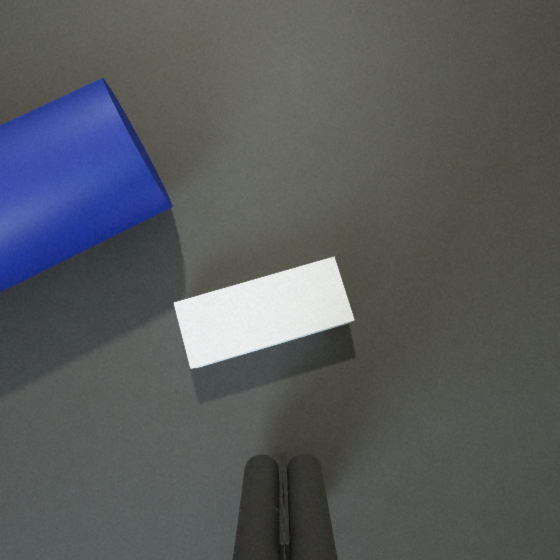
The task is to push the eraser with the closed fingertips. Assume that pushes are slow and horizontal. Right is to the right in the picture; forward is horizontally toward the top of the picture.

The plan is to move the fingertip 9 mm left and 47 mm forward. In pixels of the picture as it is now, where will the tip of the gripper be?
[252, 327]

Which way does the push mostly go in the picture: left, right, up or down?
up

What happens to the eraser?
It slides, and turns clockwise by about 20° (seen from above).

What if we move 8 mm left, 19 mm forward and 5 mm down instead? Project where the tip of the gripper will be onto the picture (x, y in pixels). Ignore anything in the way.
[255, 419]

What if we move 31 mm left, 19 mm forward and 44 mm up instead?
[135, 450]

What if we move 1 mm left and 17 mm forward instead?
[280, 427]
